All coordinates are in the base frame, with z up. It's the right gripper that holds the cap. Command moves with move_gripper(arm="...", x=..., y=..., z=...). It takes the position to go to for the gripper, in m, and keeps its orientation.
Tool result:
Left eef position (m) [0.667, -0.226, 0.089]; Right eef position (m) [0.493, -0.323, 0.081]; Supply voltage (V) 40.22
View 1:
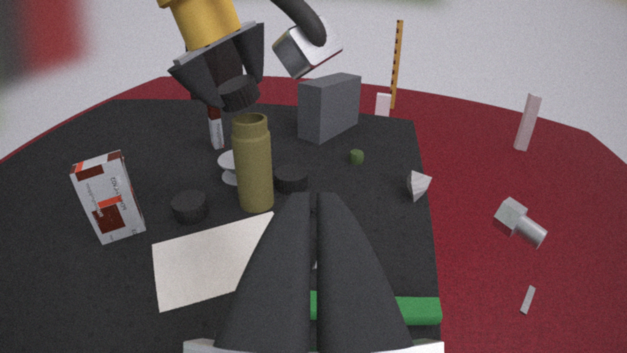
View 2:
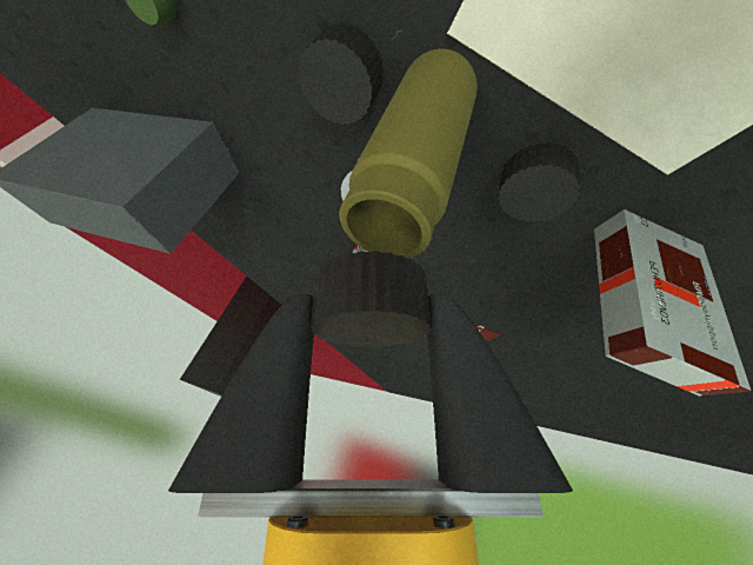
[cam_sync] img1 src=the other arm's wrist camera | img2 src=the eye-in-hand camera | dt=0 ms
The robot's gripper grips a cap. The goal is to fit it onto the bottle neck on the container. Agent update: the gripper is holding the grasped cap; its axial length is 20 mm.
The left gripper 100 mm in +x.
move_gripper(arm="left", x=0.767, y=-0.226, z=0.089)
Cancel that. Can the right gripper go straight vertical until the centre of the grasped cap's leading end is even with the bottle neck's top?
move_gripper(arm="right", x=0.493, y=-0.323, z=0.065)
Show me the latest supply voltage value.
40.22 V
